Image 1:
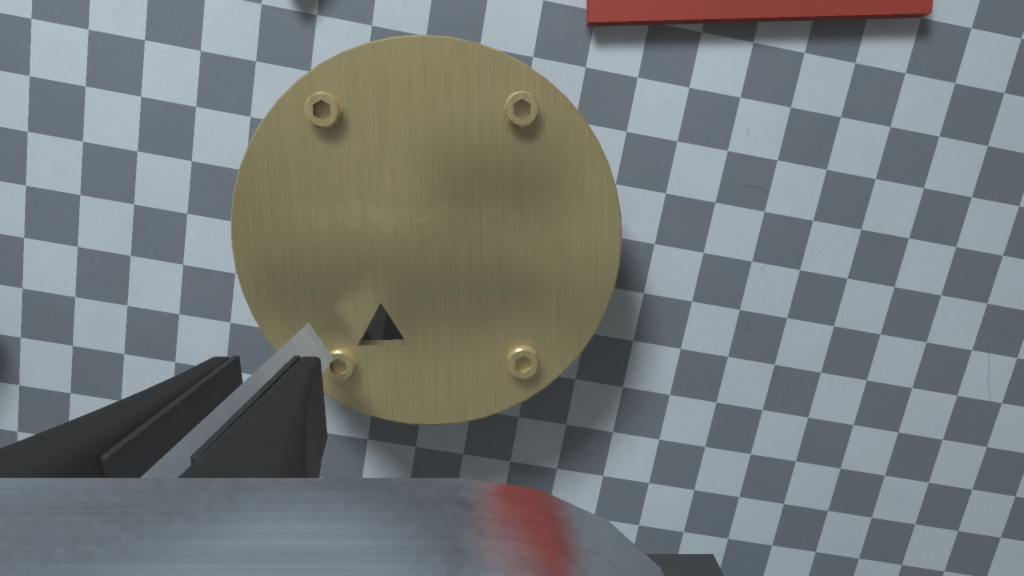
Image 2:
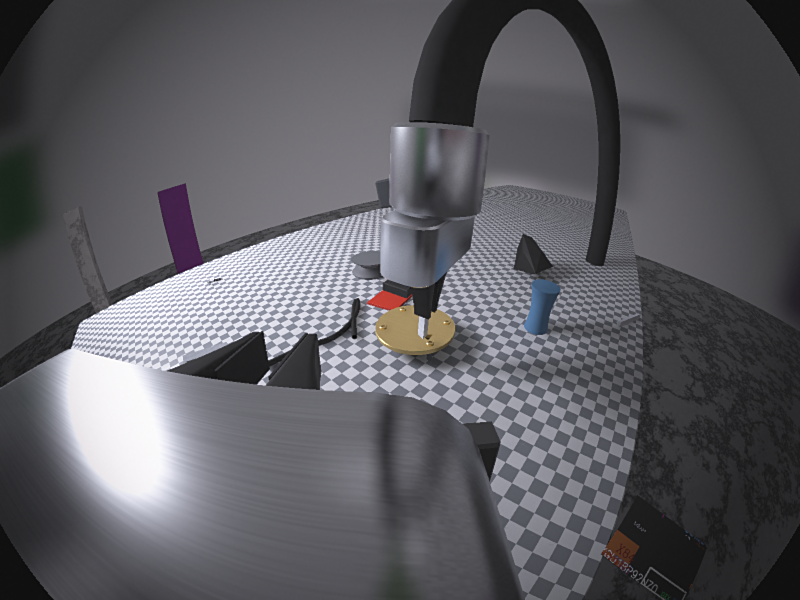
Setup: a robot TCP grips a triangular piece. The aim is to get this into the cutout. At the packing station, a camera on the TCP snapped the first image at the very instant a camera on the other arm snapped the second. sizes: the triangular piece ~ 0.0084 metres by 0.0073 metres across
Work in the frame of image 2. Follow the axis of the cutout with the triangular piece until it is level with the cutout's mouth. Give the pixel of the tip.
[422, 343]

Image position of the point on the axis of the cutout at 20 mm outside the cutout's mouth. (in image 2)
[428, 318]

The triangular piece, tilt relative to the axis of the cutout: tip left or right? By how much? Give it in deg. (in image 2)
3° left

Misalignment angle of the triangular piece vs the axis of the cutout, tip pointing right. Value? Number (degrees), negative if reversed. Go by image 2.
-3

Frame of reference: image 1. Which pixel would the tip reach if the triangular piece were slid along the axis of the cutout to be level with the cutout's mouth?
[324, 335]

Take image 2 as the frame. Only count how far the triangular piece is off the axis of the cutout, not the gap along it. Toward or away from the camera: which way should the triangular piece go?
Away from the camera

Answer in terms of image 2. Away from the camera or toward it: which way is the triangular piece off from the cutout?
toward

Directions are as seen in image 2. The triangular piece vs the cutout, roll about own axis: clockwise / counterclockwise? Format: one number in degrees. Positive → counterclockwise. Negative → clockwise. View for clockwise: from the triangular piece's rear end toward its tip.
0

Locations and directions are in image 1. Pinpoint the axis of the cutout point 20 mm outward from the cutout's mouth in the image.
[358, 359]

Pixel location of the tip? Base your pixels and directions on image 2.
[422, 336]

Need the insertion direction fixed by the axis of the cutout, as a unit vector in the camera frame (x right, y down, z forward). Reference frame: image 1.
[-0.03, -0.17, 0.98]

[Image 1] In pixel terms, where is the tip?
[310, 347]

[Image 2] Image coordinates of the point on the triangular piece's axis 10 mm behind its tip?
[423, 326]

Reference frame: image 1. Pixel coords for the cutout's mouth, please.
[382, 331]

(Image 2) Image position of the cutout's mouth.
[427, 336]

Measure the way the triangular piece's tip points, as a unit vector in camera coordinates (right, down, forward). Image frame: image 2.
[-0.03, 0.87, 0.48]
